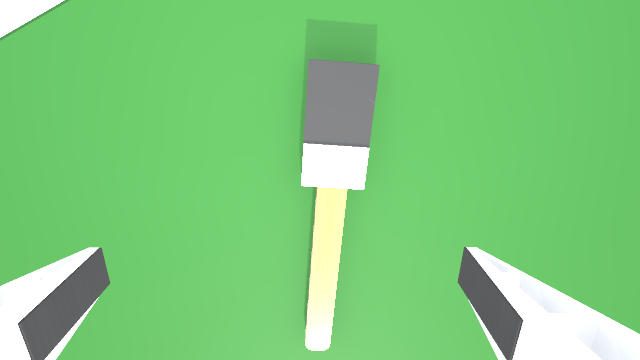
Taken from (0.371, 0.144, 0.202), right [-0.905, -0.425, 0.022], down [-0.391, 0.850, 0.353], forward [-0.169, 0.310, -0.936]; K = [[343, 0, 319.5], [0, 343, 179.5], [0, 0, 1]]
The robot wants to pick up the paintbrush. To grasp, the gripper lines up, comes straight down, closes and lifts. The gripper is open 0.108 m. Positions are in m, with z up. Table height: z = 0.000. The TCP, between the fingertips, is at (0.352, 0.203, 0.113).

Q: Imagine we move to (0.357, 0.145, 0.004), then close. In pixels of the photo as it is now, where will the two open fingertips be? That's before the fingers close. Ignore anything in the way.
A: (234, 62) and (431, 64)

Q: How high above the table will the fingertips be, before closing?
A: 0.004 m

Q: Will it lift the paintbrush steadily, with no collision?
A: Yes

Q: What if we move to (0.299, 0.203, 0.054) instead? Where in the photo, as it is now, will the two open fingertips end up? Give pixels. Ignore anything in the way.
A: (283, 232) and (501, 232)

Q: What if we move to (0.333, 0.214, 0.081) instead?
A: (191, 256) and (453, 255)
